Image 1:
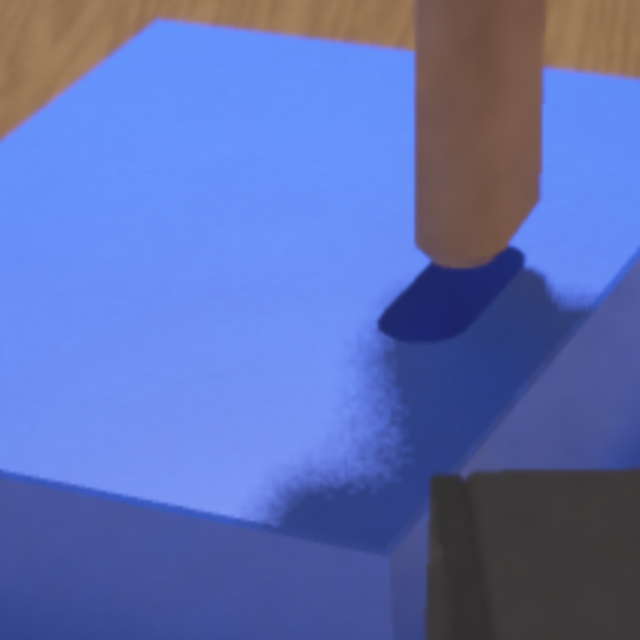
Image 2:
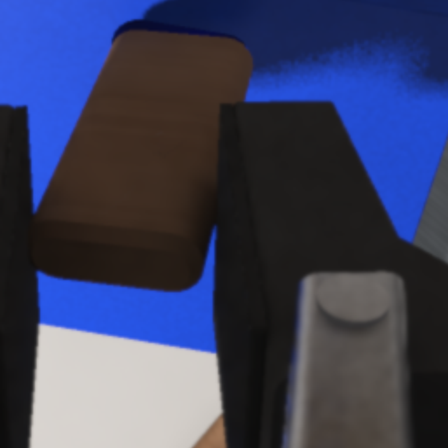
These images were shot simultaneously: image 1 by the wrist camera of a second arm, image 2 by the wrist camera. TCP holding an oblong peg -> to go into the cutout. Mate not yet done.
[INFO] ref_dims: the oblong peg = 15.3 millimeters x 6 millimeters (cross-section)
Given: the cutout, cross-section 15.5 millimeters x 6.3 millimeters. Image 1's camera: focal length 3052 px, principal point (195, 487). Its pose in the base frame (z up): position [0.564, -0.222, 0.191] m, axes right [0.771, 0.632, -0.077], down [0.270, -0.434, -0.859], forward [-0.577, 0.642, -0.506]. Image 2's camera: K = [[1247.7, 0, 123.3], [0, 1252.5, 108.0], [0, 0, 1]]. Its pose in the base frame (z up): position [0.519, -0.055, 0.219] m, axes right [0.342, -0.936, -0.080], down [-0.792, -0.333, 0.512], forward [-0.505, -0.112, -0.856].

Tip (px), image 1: (478, 234)
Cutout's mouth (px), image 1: (452, 290)
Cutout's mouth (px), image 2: (180, 51)
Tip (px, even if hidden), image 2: (182, 55)
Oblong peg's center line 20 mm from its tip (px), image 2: (148, 153)
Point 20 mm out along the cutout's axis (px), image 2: (172, 149)
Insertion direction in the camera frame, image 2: [0.08, -0.51, 0.86]
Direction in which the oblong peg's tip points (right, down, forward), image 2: [0.20, -0.49, 0.85]
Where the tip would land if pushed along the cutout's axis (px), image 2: (184, 35)
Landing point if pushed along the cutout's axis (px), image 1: (480, 295)
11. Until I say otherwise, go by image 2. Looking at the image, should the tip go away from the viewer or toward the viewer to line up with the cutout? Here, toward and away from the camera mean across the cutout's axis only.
Away
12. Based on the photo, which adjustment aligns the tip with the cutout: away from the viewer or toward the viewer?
Away
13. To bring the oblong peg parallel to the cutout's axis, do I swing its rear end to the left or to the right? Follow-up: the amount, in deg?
7 deg right
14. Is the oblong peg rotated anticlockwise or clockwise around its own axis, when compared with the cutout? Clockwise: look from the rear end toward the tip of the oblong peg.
Anticlockwise
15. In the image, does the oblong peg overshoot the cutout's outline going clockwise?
No.
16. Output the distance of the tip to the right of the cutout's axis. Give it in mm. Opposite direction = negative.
0
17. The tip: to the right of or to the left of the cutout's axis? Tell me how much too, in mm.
0 mm
